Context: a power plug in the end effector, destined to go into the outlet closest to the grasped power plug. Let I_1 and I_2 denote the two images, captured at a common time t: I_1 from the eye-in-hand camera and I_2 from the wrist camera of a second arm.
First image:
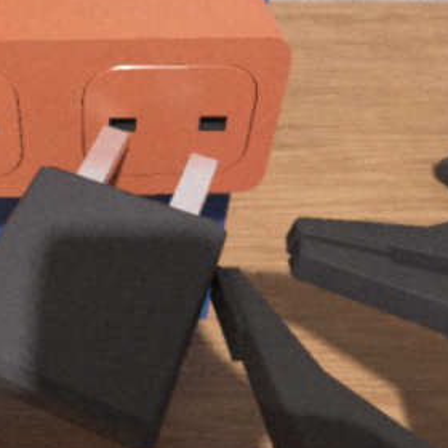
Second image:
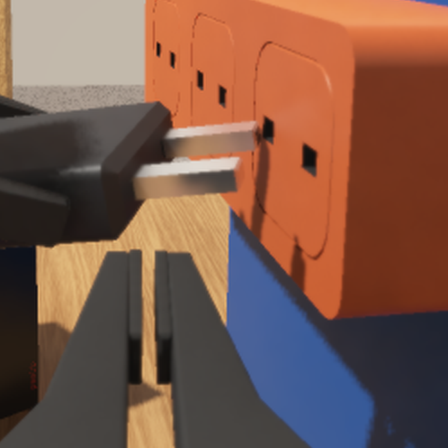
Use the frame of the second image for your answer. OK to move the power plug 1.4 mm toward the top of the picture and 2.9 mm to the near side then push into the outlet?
Not yet. Tilt the power plug's rear end 3 degrees toward the top of the picture and 27 degrees to the near side, pivoting on its tip. Turn it 2 degrees counterclockwise, as seen from its rear end. Then make that move, and slide it straight in.
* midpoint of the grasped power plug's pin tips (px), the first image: [159, 146]
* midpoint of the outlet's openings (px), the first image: [167, 124]
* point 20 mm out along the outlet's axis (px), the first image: [178, 179]
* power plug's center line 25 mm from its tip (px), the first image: [121, 228]
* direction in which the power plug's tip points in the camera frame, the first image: [0.39, -0.71, 0.59]
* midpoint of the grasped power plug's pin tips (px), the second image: [250, 153]
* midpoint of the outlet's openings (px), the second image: [287, 143]
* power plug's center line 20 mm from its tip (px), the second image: [144, 162]
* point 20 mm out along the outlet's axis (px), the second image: [177, 147]
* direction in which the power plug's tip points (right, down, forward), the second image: [0.96, -0.10, -0.26]
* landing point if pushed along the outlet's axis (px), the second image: [282, 152]
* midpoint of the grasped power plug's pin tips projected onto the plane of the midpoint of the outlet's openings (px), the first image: [157, 131]
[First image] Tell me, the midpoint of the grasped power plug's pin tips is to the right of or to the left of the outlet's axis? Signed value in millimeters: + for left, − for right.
2.8
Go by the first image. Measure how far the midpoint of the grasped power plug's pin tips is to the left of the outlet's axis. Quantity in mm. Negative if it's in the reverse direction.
2.8
